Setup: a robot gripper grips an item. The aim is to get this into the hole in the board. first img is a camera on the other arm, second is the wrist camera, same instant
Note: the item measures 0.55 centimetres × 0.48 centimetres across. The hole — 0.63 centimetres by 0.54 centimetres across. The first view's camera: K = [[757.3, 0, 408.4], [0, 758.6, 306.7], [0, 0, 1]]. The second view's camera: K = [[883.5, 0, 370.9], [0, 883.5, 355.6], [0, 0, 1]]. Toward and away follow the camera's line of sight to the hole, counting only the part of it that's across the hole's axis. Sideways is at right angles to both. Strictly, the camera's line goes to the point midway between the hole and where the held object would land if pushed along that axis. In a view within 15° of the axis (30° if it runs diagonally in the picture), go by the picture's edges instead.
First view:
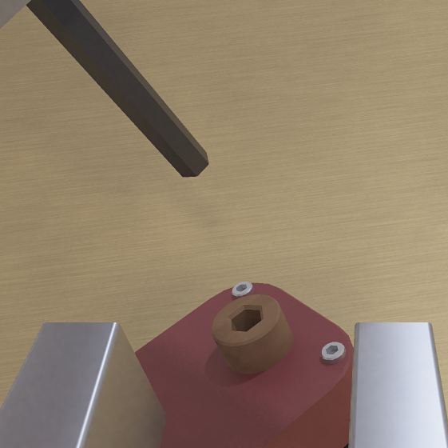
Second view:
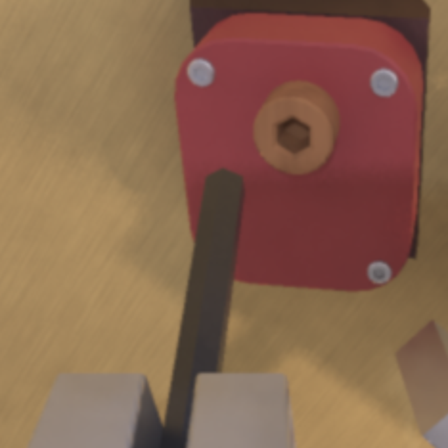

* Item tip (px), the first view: (195, 166)
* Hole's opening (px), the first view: (244, 317)
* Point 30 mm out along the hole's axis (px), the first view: (174, 178)
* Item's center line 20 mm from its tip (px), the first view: (116, 74)
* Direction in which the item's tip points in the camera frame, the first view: [0.32, 0.48, 0.82]
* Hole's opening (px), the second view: (292, 137)
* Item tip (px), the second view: (225, 182)
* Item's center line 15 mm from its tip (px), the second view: (213, 265)
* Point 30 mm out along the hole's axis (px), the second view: (250, 225)
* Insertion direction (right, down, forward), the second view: [0.11, -0.59, 0.80]
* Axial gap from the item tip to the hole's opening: 28.1 mm
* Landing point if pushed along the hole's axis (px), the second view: (269, 105)
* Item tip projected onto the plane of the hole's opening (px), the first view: (256, 294)
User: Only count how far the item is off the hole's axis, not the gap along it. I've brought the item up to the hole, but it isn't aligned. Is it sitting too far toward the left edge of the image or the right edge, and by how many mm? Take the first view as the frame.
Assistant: The right edge, 3.8 mm
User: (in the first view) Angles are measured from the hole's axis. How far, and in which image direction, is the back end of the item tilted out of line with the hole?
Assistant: 13° to the left
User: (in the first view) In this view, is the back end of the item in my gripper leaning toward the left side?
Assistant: Yes
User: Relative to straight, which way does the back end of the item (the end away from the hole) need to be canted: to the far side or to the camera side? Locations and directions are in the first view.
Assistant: Far side
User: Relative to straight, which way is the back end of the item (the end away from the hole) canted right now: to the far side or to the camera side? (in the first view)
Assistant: Camera side
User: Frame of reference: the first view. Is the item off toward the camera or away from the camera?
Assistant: away from the camera
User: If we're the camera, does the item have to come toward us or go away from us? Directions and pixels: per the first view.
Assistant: toward us
